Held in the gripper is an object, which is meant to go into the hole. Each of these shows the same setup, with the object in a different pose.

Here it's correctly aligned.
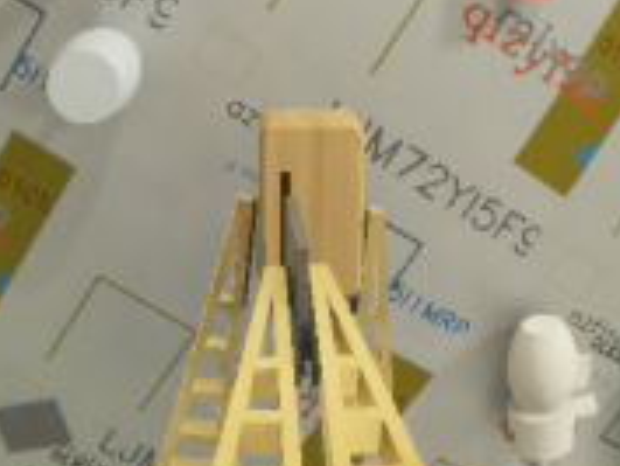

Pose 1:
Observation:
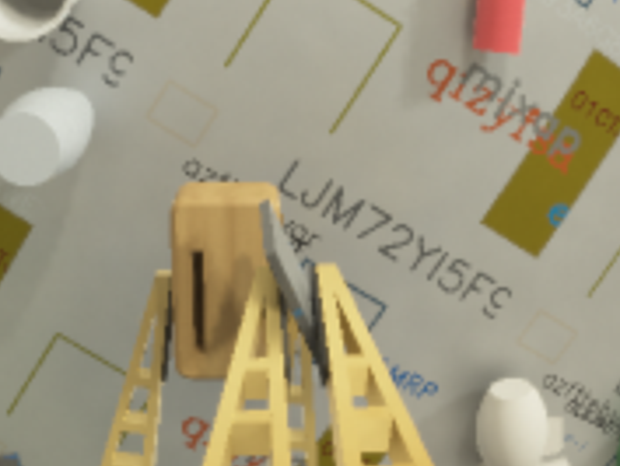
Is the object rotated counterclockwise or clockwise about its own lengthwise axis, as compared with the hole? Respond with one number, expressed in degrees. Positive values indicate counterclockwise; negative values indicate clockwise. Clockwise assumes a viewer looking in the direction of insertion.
24

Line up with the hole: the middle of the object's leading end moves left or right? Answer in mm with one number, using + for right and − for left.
-18.3

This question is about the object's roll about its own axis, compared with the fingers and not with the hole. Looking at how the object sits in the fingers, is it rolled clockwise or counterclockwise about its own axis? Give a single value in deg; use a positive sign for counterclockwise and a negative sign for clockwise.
24

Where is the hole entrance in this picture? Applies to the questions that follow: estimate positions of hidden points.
[198, 303]

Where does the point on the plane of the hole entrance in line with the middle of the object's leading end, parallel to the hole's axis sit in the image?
[286, 240]

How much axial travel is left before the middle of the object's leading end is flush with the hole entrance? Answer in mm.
8.1 mm
